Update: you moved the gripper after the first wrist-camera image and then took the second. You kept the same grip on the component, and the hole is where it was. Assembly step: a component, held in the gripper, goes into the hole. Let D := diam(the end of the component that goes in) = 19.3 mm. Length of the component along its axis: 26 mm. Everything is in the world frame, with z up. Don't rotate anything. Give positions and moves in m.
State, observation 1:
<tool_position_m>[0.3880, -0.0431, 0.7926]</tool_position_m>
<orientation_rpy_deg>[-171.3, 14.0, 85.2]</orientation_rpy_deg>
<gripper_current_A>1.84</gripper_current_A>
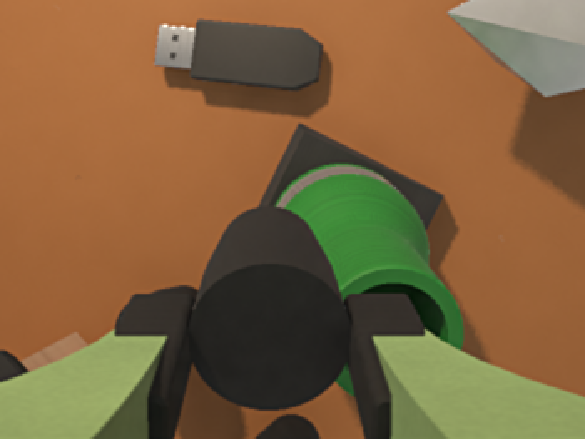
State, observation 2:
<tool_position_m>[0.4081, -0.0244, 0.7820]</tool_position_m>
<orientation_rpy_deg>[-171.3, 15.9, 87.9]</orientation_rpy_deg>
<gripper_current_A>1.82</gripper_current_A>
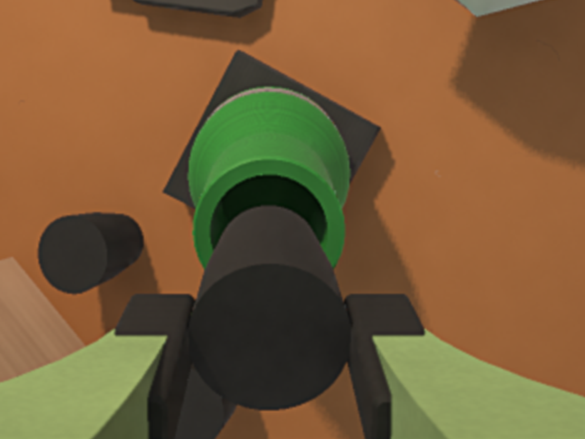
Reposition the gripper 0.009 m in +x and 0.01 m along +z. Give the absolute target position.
[0.4171, -0.0244, 0.7920]
